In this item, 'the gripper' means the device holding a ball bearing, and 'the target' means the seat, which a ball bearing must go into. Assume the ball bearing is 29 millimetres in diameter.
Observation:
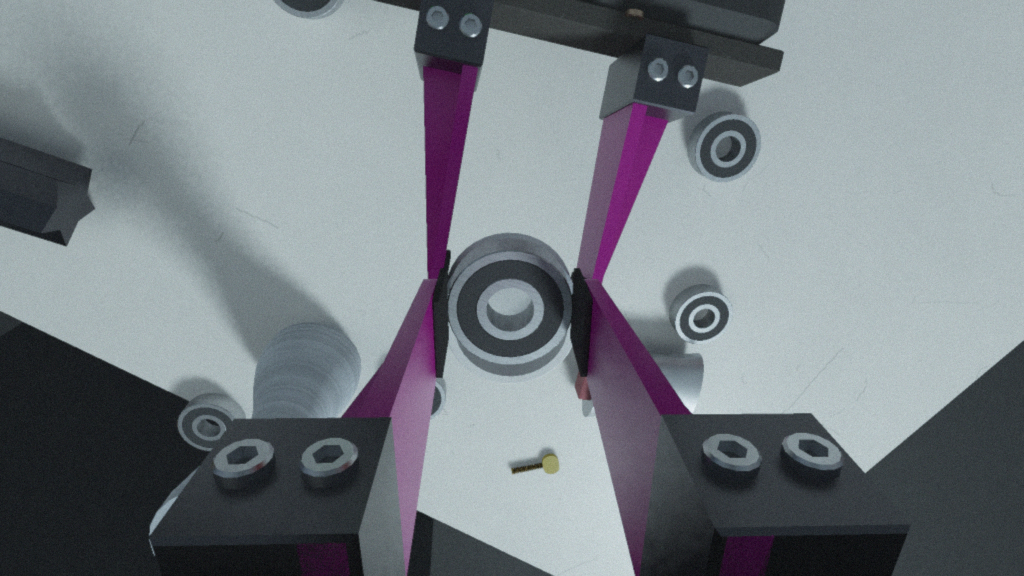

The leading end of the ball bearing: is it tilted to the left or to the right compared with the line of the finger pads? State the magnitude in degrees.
0°

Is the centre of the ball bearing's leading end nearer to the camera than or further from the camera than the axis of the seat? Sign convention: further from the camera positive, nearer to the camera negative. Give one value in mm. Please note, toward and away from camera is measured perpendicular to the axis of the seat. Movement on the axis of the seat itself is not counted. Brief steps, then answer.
Leading end at (509, 294), seat at (511, 327)
Gap along the axis ≈ 5.8 mm
Pushed straight in, it lands at (508, 285)
Its miss has a component of 41.8 px nearer to the camera
Scale that way ≈ 3.52 px/mm
Offset = 41.8 / 3.52 = 11.9 mm
Answer: -11.9

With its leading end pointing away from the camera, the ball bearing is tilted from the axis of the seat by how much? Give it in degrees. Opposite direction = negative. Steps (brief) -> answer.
If it were straight, the ball bearing would be seen about 23° from end-on
It's seen about 23° from end-on
Its rear end leans 23 - 23 = 0°
Answer: 0

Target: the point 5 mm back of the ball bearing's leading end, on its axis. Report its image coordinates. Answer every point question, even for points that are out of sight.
(509, 303)

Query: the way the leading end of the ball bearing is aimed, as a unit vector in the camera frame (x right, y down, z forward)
[-0.03, -0.38, 0.92]

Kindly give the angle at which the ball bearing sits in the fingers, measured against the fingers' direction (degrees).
0

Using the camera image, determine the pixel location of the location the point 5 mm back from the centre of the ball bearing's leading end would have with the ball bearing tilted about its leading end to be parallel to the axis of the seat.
(509, 303)
